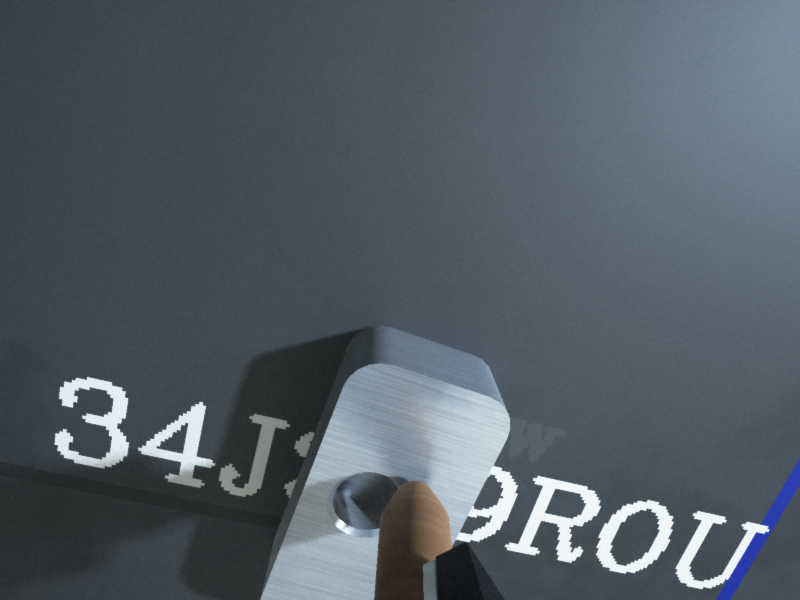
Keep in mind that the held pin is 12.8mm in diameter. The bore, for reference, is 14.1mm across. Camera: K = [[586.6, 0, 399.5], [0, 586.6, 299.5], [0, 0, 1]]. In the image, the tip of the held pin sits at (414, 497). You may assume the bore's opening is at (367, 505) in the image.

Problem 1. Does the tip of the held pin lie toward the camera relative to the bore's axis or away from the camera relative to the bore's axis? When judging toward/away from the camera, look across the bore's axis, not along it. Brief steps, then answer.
Tip at (414, 497), bore at (367, 505)
Gap along the axis ≈ 3.0 mm
Pushed straight in, it lands at (413, 487)
Its miss has a component of 16.1 px toward the camera
Scale that way ≈ 4.11 px/mm
Offset = 16.1 / 4.11 = 3.9 mm
Answer: Toward
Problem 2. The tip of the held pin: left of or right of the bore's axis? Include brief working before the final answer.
Tip at (414, 497), bore at (367, 505)
Gap along the axis ≈ 3.0 mm
Pushed straight in, it lands at (413, 487)
Its miss has a component of 46.8 px right
Scale that way ≈ 4.98 px/mm
Offset = 46.8 / 4.98 = 9.4 mm
Answer: Right
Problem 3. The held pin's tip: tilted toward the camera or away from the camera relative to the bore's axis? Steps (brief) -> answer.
If it were straight, the held pin would be seen about 39° from end-on
It's seen about 36° from end-on
Its back end leans 39 - 36 = 3° toward the camera, so its tip points away from the camera
Answer: Away
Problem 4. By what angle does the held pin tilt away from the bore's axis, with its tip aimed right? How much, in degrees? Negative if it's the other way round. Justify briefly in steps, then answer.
Tip at (414, 497)
20 mm back along its center line: (415, 573)
If it were straight, that would be at (421, 577)
The difference has a component of 6.3 px left
At about 6.13 px/mm, that's 6.3 / 6.13 = 1.0 mm
Its back end leans asin(1.0 / 20) = 3° that way, so its tip points right
Answer: 3
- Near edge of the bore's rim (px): (365, 476)
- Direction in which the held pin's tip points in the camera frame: [0.02, -0.30, 0.95]
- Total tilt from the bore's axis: 4°
